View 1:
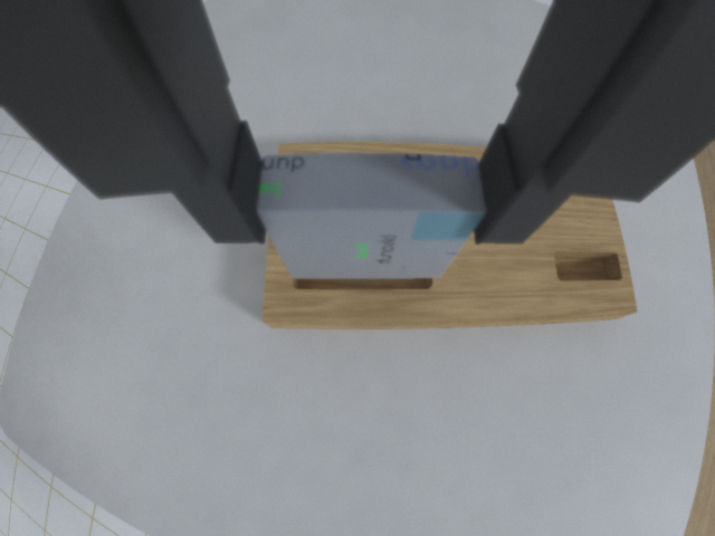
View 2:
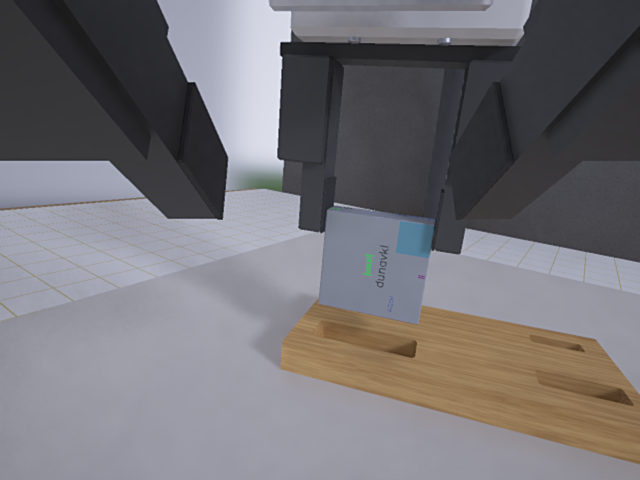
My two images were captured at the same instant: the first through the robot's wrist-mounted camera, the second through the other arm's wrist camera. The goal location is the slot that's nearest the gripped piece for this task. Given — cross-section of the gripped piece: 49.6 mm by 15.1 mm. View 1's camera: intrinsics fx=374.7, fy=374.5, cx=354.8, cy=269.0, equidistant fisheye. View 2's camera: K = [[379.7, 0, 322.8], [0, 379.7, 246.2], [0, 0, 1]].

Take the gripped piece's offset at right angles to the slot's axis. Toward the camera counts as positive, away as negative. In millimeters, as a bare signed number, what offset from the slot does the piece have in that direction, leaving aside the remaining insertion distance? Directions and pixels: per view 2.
3.4
